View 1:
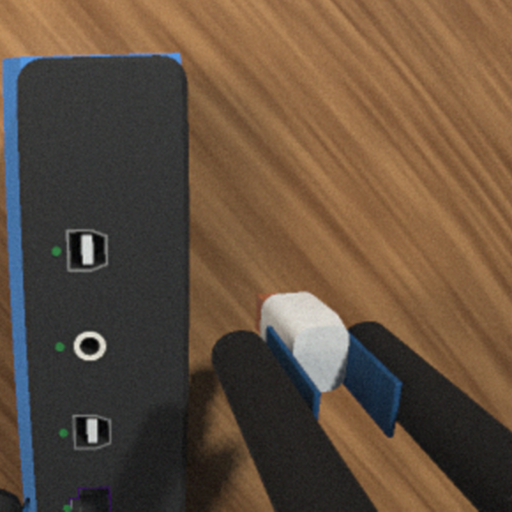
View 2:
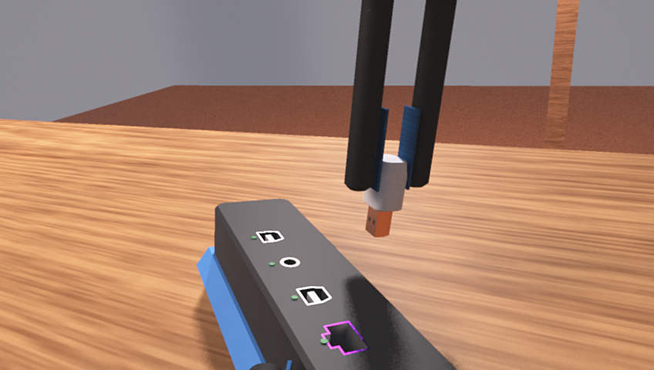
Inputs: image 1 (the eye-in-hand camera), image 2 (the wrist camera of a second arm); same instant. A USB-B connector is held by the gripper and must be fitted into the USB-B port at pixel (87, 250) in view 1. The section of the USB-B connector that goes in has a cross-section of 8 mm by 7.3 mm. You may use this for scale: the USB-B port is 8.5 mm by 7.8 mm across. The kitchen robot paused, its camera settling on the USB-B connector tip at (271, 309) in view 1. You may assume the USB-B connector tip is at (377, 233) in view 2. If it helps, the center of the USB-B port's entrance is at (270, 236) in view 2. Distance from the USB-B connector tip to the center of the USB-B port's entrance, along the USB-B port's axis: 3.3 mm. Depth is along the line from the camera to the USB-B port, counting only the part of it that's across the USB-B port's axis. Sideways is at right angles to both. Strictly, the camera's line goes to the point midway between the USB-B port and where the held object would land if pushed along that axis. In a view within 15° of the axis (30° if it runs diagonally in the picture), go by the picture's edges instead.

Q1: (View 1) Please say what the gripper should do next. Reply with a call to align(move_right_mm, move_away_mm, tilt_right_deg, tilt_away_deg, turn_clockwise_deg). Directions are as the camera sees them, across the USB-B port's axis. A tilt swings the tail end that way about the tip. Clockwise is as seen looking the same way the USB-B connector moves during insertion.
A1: align(-31.6, -29.0, -2, 0, -1)
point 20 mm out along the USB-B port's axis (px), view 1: (86, 275)
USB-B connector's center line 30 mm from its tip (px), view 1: (317, 357)
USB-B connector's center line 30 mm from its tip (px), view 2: (388, 161)
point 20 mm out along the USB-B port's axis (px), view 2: (272, 188)
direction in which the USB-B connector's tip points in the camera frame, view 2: [-0.11, 0.95, 0.28]
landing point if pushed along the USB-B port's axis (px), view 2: (376, 240)
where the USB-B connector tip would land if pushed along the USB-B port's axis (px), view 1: (267, 305)
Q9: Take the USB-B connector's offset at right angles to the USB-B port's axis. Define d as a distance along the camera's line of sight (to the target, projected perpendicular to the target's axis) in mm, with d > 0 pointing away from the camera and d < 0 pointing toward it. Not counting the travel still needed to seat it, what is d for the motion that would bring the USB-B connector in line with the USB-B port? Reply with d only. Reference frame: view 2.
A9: -4.5
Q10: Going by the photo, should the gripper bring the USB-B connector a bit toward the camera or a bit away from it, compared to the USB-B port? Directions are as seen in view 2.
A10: A bit toward the camera, 4.5 mm.
